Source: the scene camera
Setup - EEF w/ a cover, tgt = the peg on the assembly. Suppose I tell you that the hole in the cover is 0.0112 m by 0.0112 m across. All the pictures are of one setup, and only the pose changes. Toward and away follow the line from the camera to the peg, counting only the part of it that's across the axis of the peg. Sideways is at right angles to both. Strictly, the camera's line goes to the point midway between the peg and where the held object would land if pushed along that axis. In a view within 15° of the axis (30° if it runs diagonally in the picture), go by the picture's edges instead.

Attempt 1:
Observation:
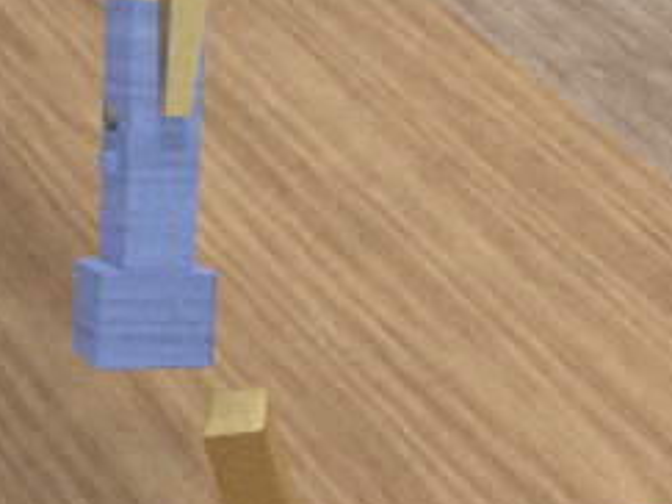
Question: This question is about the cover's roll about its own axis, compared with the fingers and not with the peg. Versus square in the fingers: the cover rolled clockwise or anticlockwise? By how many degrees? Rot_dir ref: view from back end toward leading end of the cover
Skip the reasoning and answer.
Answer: 0°
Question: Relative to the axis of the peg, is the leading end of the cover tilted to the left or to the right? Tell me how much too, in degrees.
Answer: left, 19°
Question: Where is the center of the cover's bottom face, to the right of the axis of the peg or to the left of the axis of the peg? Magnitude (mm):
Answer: left, 11.4 mm
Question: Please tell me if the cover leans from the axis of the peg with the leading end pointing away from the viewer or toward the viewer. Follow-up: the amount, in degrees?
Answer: toward, 29°
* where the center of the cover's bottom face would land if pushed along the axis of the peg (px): (154, 396)

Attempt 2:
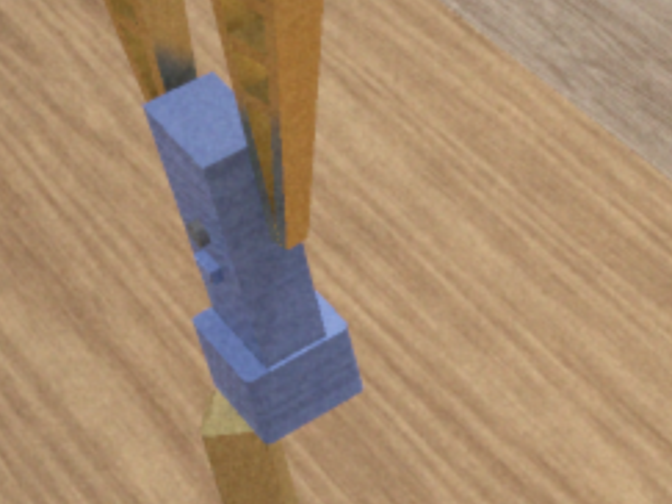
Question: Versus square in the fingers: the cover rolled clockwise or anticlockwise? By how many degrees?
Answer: clockwise, 9°
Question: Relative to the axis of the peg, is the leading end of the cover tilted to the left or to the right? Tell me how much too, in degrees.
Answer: right, 1°
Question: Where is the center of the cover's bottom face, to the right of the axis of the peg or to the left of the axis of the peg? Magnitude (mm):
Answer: right, 9.6 mm
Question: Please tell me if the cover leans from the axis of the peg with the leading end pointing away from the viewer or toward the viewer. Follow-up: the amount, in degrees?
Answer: away, 5°
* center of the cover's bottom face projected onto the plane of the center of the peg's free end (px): (292, 399)

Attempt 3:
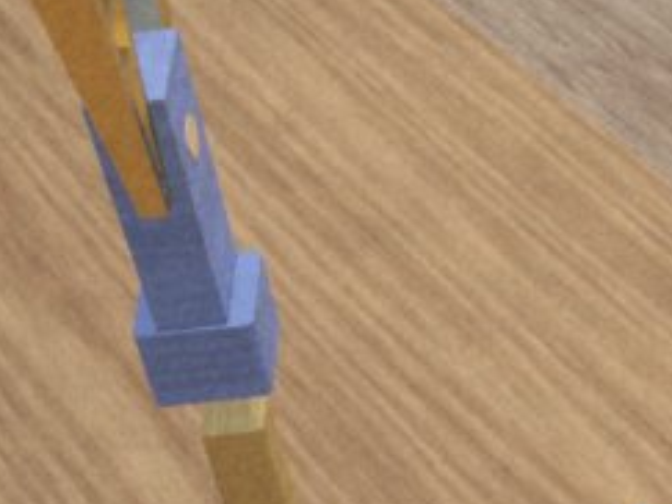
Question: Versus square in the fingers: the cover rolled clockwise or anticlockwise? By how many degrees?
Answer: 0°
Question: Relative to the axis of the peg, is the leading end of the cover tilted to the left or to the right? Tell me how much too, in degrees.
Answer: 0°
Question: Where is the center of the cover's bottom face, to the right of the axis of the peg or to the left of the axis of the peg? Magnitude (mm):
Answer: 0.0 mm
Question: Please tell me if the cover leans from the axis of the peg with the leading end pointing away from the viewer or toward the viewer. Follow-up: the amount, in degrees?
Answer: 0°
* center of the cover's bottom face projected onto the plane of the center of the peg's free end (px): (231, 403)

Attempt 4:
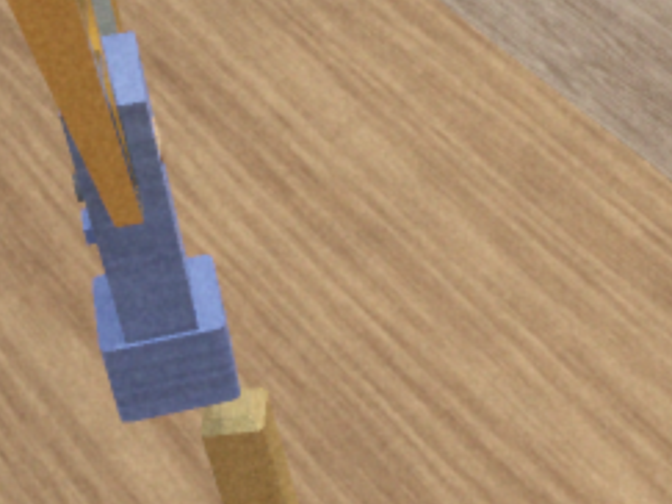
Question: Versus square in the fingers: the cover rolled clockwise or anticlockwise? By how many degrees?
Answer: anticlockwise, 4°
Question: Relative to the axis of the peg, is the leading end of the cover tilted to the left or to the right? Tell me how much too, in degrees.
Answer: left, 2°
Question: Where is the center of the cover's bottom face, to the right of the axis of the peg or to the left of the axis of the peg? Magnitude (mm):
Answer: left, 6.9 mm
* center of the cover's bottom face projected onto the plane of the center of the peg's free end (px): (192, 426)

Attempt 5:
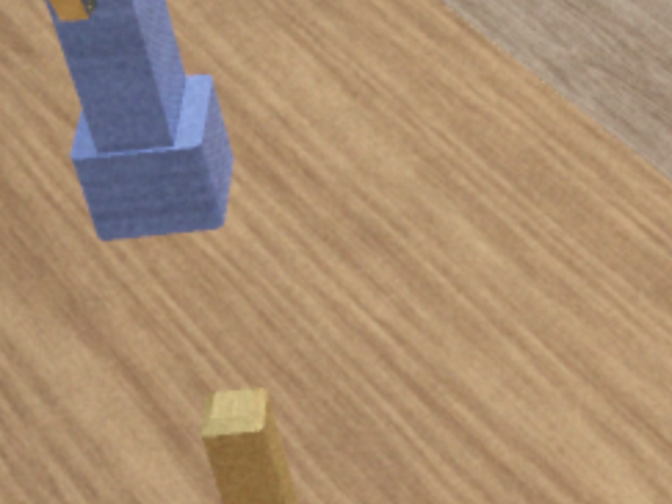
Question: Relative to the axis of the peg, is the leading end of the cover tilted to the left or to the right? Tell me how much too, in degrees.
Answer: 0°
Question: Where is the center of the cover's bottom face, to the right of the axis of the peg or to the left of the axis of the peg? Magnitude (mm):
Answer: left, 0.3 mm
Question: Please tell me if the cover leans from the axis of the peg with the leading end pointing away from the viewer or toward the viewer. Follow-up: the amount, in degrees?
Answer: 0°
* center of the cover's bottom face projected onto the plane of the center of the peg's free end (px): (229, 403)

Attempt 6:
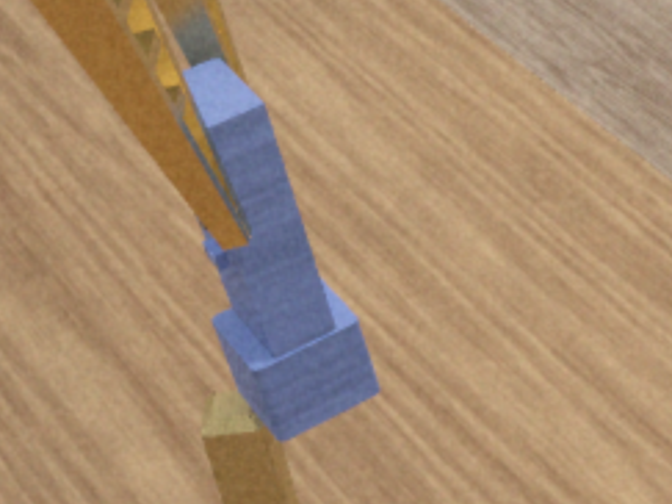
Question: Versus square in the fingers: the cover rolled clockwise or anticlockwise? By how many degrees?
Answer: anticlockwise, 29°
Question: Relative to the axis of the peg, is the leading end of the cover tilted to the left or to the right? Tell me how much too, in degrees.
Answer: right, 3°
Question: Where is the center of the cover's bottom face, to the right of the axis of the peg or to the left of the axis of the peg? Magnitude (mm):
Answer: right, 12.6 mm
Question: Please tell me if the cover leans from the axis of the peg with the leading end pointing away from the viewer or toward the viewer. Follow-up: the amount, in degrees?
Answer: toward, 4°
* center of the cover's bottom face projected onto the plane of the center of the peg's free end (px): (310, 396)

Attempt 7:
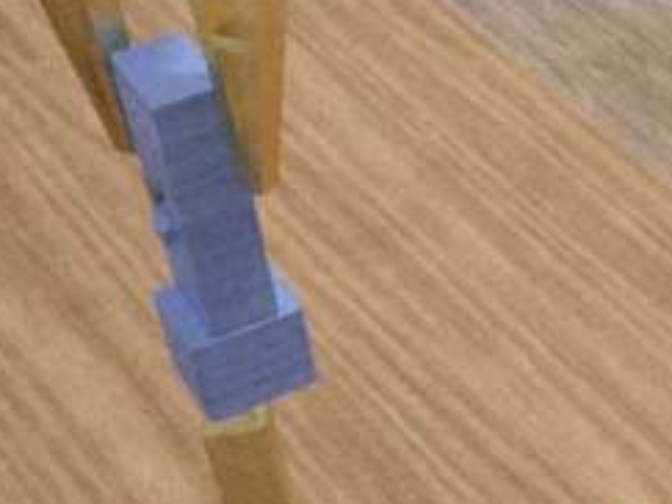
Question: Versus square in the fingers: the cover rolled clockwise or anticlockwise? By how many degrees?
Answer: clockwise, 29°
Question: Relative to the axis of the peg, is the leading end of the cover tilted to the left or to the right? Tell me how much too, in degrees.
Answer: left, 1°
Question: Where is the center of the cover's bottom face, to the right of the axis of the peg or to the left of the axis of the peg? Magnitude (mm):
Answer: right, 3.5 mm
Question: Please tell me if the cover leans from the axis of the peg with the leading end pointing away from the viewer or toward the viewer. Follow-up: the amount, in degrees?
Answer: toward, 2°
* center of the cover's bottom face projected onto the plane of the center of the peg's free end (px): (253, 400)

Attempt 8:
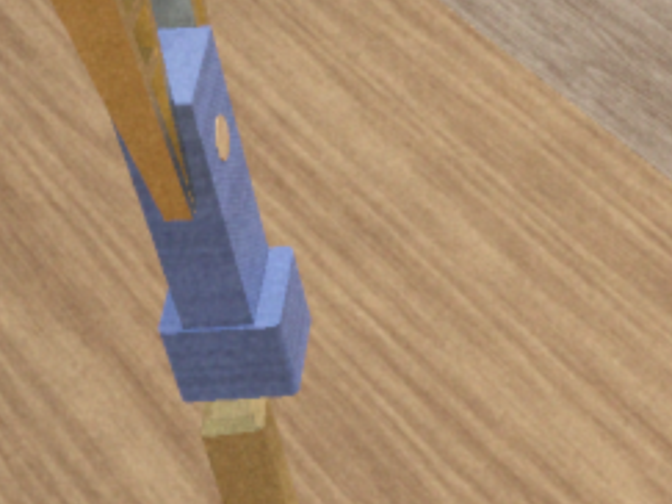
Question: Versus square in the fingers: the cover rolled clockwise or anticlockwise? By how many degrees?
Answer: 0°
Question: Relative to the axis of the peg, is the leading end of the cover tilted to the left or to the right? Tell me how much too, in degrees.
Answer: 0°
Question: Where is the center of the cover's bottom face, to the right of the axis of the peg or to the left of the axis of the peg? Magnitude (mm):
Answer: right, 4.5 mm
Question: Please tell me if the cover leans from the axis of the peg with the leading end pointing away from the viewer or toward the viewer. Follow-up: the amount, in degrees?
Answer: away, 2°
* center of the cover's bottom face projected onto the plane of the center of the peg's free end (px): (263, 412)
